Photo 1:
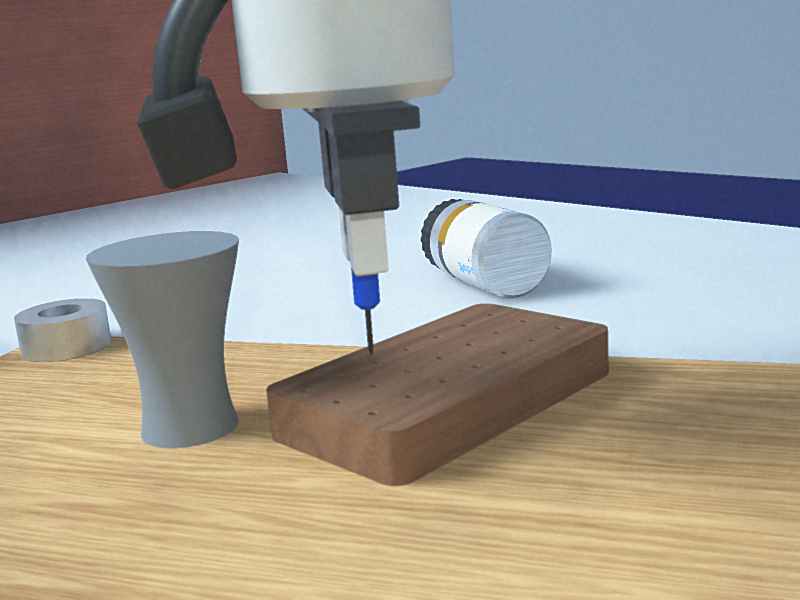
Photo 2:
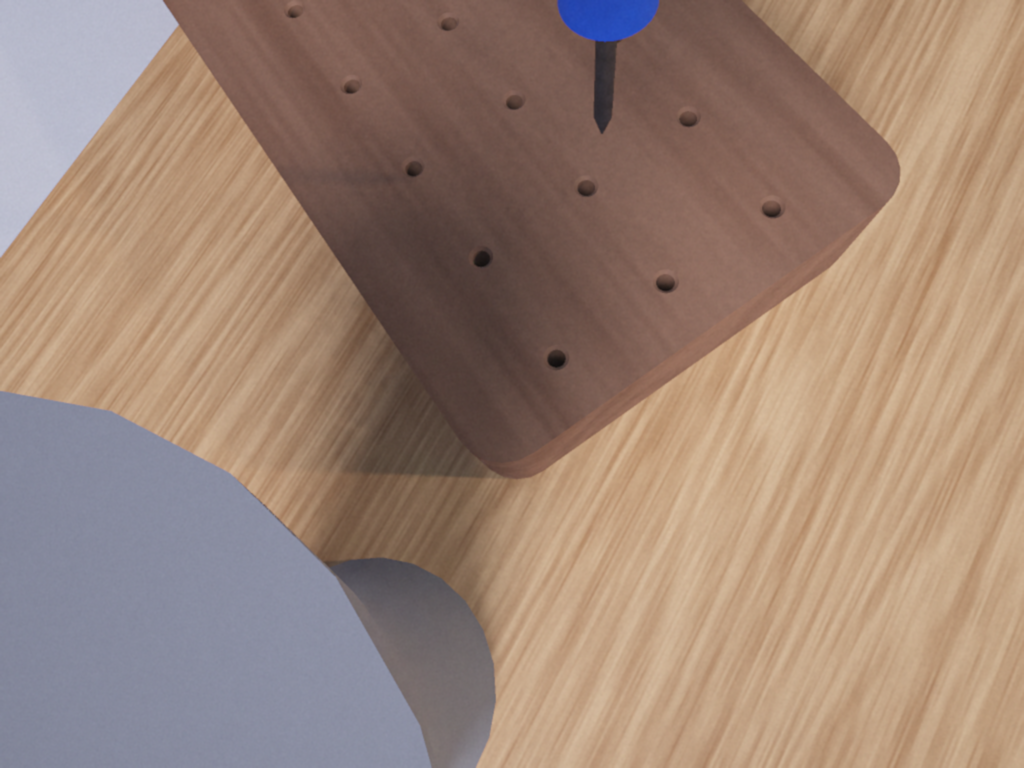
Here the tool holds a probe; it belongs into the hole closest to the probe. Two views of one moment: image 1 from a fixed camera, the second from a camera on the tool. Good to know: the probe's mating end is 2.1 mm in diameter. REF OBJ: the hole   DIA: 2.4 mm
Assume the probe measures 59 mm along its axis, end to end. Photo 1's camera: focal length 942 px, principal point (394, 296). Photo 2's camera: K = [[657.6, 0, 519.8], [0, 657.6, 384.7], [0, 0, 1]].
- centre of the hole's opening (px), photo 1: (374, 385)
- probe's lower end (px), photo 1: (371, 355)
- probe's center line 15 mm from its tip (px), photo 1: (368, 313)
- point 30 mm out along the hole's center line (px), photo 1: (366, 303)
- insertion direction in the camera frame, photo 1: [0.08, 0.96, 0.27]
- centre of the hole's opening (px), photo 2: (586, 186)
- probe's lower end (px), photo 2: (602, 133)
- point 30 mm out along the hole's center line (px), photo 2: (587, 7)
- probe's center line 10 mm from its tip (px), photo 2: (604, 71)
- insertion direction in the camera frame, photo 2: [0.09, 0.25, 0.97]
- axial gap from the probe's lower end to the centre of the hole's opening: 12 mm
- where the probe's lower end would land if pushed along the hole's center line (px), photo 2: (599, 187)
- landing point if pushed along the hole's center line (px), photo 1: (374, 387)
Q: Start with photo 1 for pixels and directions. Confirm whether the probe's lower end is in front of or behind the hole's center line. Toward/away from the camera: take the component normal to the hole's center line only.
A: in front
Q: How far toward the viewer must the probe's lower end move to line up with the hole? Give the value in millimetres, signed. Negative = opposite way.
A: -2
